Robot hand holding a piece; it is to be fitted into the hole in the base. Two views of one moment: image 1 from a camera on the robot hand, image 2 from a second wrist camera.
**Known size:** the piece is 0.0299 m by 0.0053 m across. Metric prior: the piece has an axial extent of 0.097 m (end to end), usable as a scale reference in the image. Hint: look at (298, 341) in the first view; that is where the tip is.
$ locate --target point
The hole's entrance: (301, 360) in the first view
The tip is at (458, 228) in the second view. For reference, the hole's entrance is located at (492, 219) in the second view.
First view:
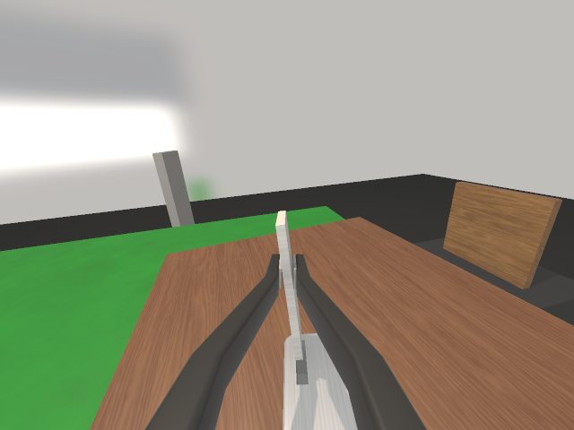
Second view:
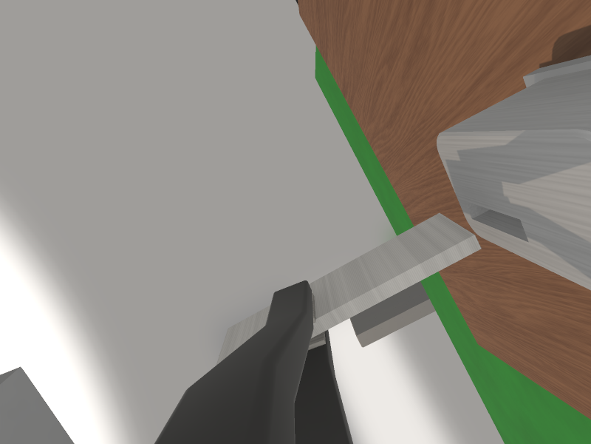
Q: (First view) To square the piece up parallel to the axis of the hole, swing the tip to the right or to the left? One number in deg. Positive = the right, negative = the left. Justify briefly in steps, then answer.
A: Tip at (298, 341)
50 mm back along its center line: (290, 282)
If it were straight, that would be at (294, 285)
The difference has a component of 4.0 px to the left
At about 1.5 px/mm, that's 4.0 / 1.5 = 2.7 mm
Its tail end leans asin(2.7 / 50) = 3° that way, so its tip points to the right
So: -3

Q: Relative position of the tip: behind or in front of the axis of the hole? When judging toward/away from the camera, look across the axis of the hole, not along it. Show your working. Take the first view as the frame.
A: The first view: tip at (298, 341), hole at (301, 360)
The second view: tip at (458, 228), hole at (492, 219)
Let g be the gap along the axis, d the offset away from the first view's camera, and s the offset to the right in the first view
s ≈ -1.1 mm
In the first view it looks 11.6 mm out along the axis: 0.59 g + 0.81 d = 11.6
In the second view it looks 10.9 mm out along the axis: 0.93 g + 0.33 d - 0.15 s = 10.9
Solving: g = 8.7 mm, d = 8.0 mm
So: Behind

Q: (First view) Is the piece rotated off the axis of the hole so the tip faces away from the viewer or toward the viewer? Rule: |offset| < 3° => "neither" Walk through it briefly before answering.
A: If it were straight, the piece would be seen about 40° from end-on
It's seen about 44° from end-on
Its tail end leans 44 - 40 = 4° away from the viewer, so its tip points toward the viewer
So: Toward
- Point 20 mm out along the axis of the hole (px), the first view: (299, 339)
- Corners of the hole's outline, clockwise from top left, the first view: (295, 340), (304, 340), (308, 384), (296, 384)
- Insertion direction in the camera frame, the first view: [0.07, 0.94, 0.34]
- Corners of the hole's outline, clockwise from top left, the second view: (464, 200), (520, 219), (528, 242), (471, 218)
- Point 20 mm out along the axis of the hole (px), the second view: (437, 247)
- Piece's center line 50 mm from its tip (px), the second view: (332, 296)
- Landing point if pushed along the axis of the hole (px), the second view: (481, 217)
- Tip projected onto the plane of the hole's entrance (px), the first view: (298, 349)

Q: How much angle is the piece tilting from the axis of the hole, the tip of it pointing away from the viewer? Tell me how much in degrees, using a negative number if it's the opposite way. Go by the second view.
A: -5

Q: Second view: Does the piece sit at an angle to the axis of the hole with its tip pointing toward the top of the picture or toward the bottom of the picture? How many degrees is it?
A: Up, 1°

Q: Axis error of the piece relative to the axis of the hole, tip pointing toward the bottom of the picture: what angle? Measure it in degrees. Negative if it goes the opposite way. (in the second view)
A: -1
